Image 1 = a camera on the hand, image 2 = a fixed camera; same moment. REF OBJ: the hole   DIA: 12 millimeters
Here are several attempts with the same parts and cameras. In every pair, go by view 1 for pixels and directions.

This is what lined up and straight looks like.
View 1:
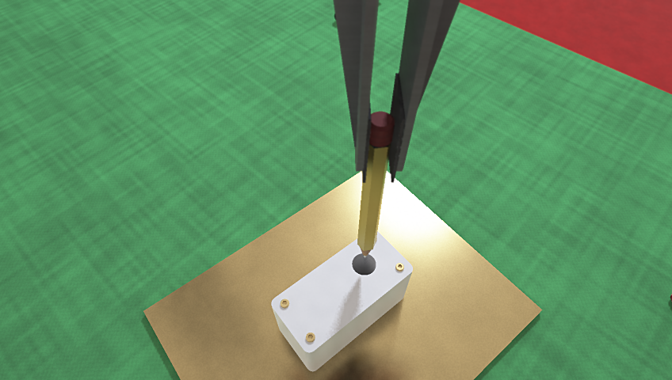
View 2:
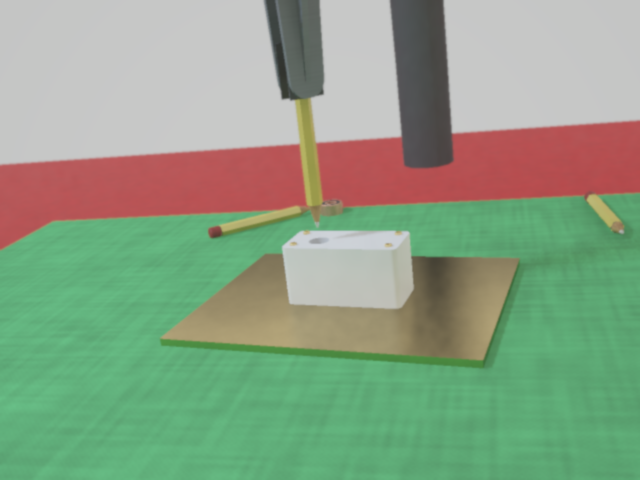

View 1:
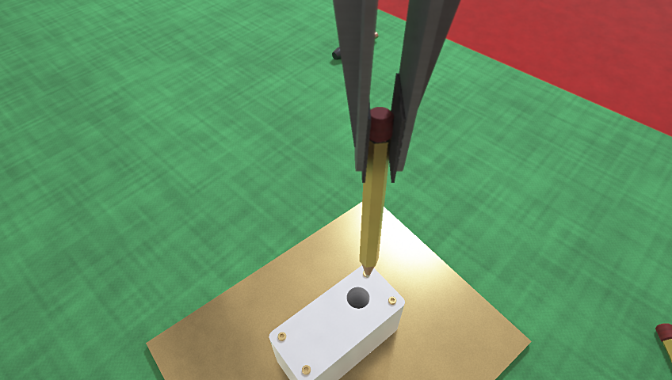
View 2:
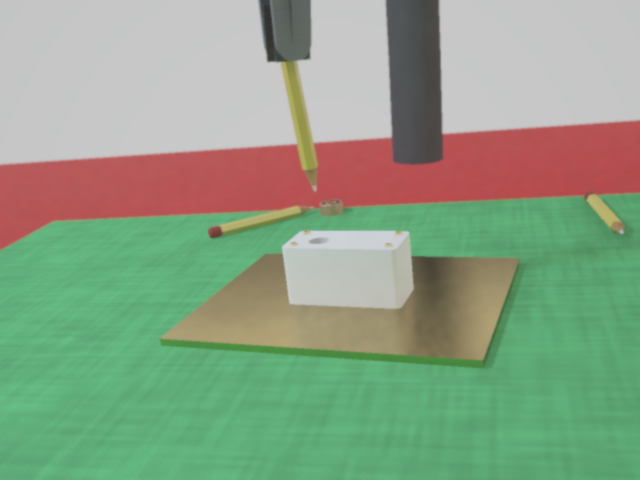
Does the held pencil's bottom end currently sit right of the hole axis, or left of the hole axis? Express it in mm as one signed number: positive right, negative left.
3.6
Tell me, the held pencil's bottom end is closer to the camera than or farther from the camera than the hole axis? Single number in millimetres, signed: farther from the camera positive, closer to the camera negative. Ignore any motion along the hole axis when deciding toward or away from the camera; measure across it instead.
-2.3
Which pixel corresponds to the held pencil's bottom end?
(367, 277)
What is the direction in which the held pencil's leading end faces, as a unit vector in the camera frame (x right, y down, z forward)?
[0.01, 0.71, 0.71]
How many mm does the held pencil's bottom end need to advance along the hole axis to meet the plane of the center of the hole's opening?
27.5 mm

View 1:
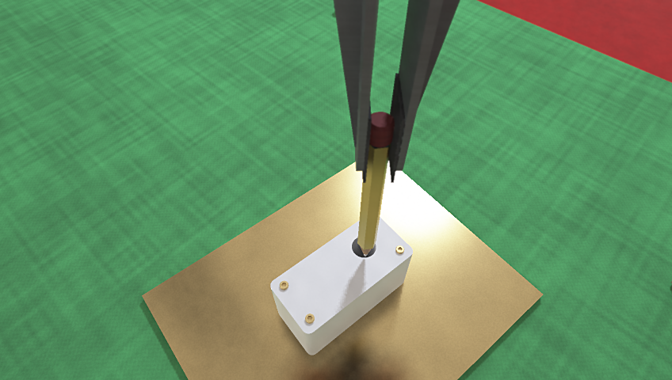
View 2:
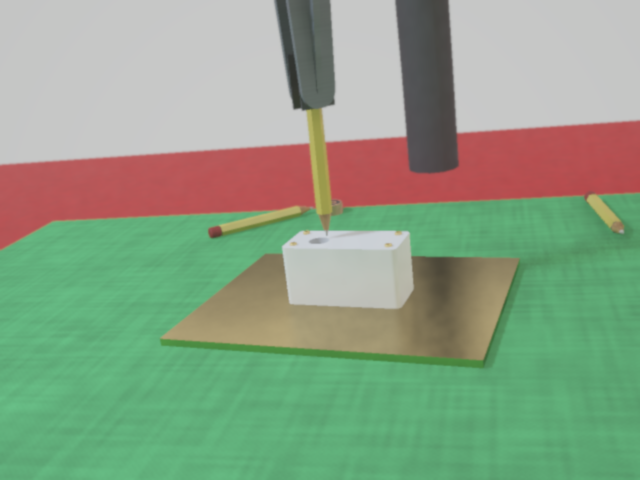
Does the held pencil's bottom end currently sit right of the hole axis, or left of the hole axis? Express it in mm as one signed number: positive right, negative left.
1.1
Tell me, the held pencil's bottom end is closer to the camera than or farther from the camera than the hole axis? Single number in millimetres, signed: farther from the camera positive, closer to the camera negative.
-5.4
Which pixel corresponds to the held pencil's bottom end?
(365, 255)
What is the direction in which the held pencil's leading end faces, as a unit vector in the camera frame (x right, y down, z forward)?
[0.00, 0.59, 0.81]
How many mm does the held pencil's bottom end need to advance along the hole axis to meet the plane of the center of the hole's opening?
1.5 mm
